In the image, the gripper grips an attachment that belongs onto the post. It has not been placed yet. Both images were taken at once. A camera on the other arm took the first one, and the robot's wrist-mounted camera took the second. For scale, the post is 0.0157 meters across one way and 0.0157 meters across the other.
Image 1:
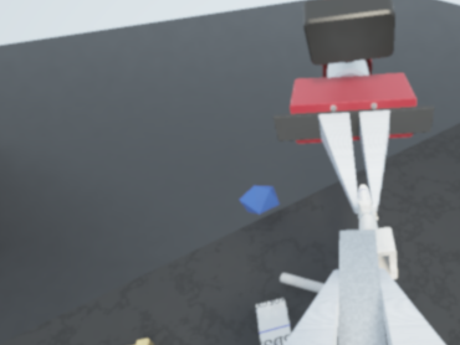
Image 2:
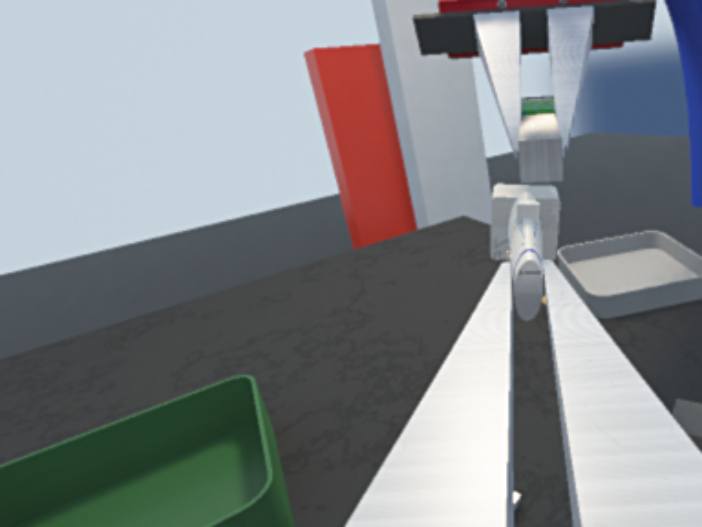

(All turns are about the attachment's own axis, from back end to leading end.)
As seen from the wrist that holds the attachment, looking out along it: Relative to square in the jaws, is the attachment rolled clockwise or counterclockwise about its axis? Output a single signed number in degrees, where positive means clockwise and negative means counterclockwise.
6

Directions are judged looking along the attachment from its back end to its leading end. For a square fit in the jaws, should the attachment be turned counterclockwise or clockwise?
Counterclockwise

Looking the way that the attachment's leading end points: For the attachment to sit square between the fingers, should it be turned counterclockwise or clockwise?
Counterclockwise

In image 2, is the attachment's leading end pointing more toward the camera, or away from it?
Away

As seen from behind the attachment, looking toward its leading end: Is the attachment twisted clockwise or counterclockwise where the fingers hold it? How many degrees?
6° clockwise
